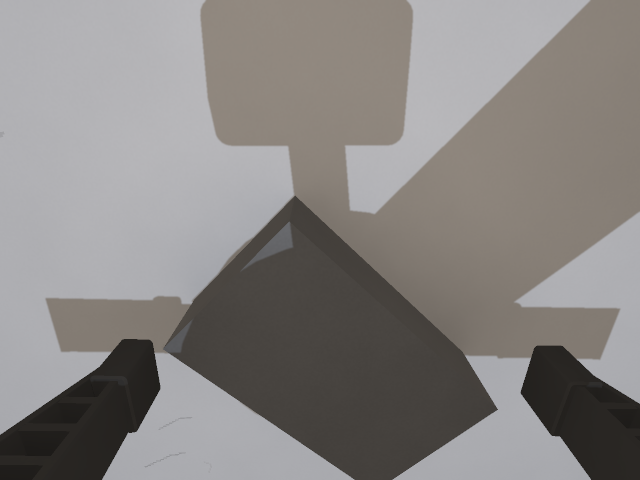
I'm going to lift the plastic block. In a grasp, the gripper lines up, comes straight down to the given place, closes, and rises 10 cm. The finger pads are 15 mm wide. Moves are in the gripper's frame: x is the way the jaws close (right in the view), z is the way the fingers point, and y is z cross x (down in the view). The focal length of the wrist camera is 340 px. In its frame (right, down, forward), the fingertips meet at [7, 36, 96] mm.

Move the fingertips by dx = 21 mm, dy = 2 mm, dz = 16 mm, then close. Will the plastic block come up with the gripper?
No.

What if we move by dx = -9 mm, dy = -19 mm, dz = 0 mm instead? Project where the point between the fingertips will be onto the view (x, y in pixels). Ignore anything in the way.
[315, 309]

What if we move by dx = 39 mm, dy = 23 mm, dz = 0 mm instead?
[464, 429]

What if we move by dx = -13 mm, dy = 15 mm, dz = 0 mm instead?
[298, 407]

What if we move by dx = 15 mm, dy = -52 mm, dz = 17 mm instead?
[406, 172]

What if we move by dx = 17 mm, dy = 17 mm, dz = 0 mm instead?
[398, 412]

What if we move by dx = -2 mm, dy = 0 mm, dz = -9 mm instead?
[339, 393]
